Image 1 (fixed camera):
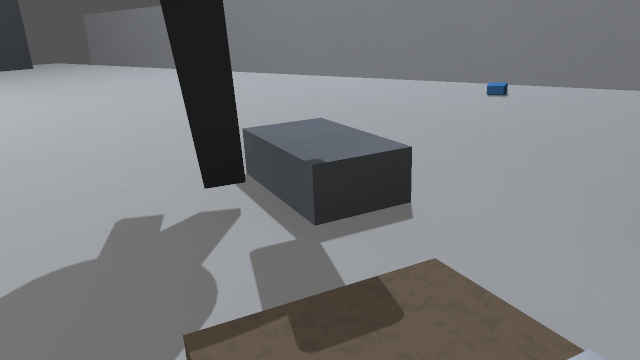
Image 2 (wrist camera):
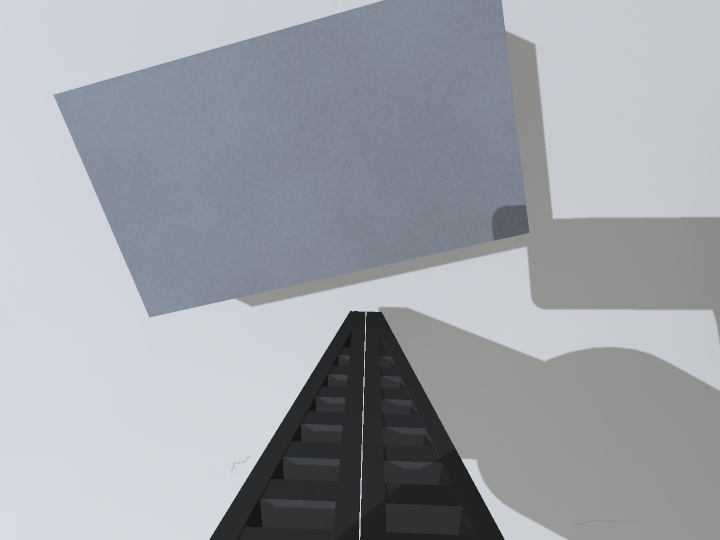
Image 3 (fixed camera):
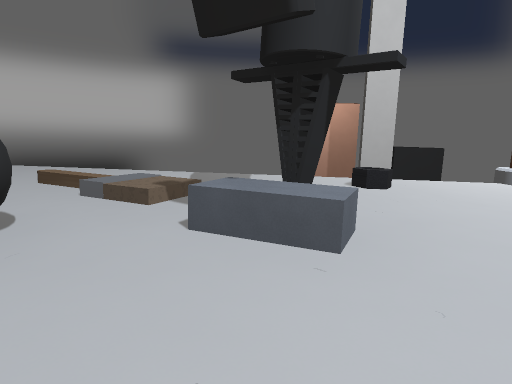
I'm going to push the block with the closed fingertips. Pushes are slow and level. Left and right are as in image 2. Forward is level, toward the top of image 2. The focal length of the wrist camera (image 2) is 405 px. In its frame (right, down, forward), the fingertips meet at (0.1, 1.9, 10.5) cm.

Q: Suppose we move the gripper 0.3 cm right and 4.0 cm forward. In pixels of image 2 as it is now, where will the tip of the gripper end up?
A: (378, 183)

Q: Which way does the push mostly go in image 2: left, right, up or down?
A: up

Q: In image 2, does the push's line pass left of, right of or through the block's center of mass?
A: Right of it

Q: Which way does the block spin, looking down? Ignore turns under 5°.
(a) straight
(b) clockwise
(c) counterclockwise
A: c
